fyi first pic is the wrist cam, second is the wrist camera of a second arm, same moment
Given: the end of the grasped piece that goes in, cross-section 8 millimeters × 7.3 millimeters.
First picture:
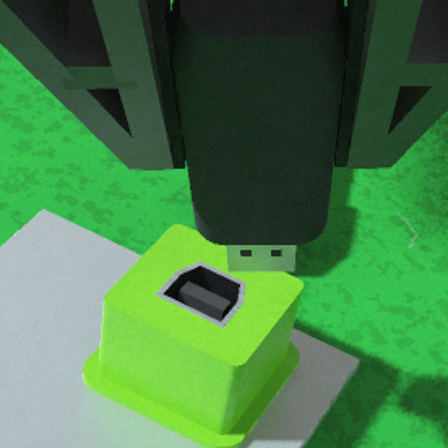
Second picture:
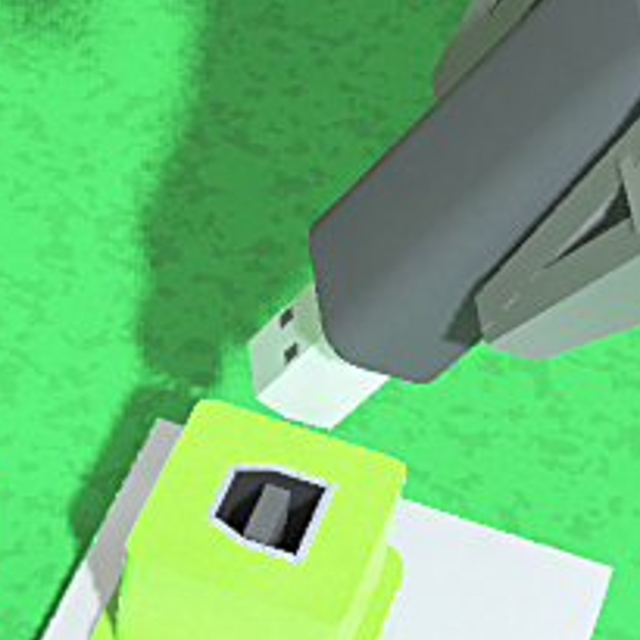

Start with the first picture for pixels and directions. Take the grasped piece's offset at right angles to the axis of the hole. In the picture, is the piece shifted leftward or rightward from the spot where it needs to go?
It's shifted rightward.
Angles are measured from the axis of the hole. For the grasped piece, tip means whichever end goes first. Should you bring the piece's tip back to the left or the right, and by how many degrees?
The left, 6°
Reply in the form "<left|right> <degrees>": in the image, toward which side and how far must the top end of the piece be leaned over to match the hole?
right 6
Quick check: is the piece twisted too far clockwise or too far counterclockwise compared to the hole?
counterclockwise
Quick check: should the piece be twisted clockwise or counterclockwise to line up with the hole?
clockwise
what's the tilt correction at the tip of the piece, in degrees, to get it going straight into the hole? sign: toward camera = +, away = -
+27°
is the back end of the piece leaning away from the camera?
no
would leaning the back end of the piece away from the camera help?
yes
